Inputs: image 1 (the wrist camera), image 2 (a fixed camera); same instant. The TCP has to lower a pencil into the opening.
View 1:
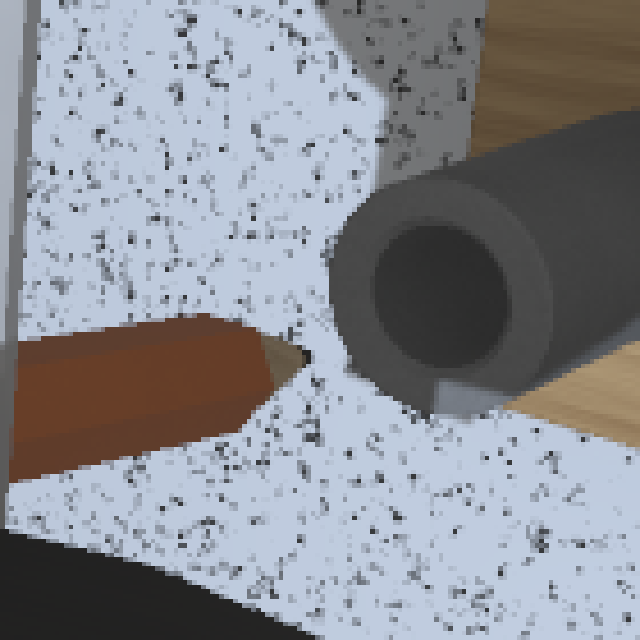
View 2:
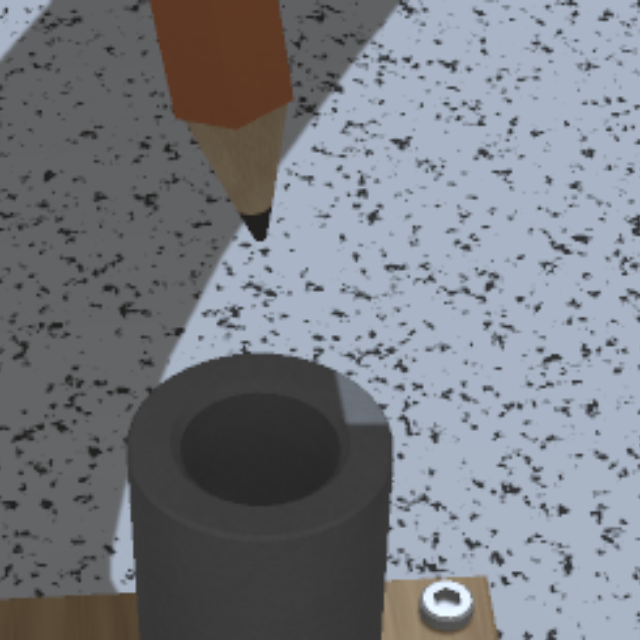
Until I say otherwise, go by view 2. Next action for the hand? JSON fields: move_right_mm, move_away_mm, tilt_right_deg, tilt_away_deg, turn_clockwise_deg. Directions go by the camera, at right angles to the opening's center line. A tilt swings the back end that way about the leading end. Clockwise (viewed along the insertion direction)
{"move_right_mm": 0.0, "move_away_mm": -0.9, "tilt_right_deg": 9, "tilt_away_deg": -2, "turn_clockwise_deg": 0}
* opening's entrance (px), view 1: (433, 299)
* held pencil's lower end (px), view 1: (308, 355)
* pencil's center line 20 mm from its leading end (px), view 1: (184, 379)
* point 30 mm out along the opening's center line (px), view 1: (253, 371)
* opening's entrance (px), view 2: (260, 440)
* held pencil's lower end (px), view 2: (260, 237)
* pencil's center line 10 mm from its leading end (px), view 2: (241, 136)
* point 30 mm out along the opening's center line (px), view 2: (259, 172)
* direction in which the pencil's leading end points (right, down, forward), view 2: [0.11, 0.62, 0.77]
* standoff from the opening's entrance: 23 mm
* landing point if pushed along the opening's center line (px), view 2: (260, 433)
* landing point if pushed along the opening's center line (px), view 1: (441, 302)
